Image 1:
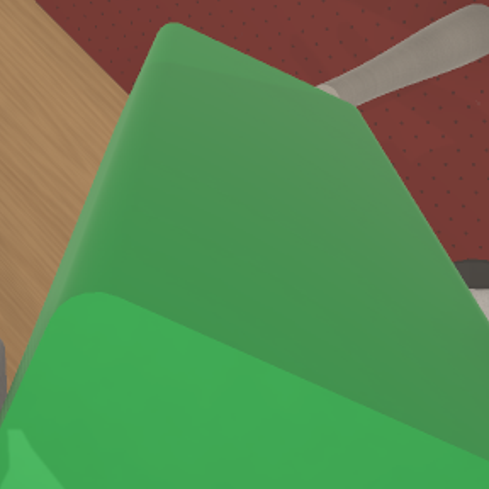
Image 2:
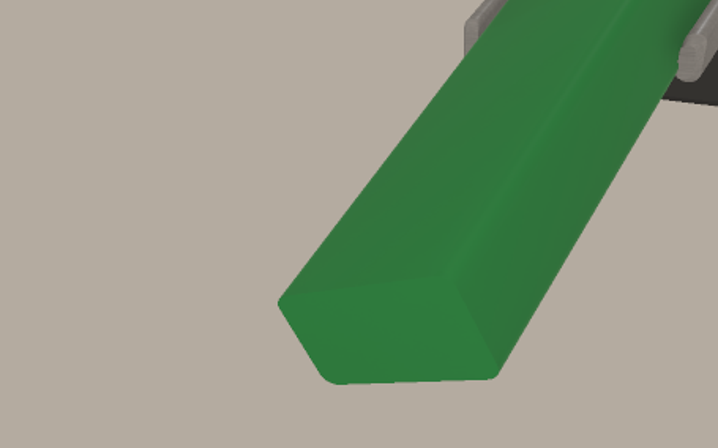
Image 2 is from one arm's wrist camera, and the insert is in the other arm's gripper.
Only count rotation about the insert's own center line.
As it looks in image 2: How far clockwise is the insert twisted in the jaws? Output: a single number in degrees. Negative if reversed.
-24
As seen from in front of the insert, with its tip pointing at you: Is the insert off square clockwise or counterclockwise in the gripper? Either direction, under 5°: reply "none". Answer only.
Counterclockwise
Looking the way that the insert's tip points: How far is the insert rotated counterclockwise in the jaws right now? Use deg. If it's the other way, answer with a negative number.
-24
